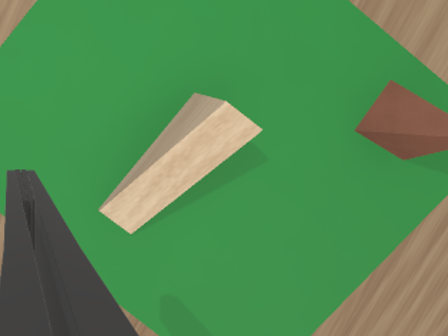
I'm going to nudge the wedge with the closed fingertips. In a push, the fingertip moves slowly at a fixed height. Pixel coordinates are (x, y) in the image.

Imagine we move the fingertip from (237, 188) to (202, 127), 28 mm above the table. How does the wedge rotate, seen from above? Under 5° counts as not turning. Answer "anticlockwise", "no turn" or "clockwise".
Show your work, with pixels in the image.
In the image, it goes mostly up.
The center of mass is at (184, 152). Projected to the push's height, it's at (192, 156).
The push's line passes right of the center of mass.
Pushing up, right of the center of mass, turns it counterclockwise.
Answer: anticlockwise
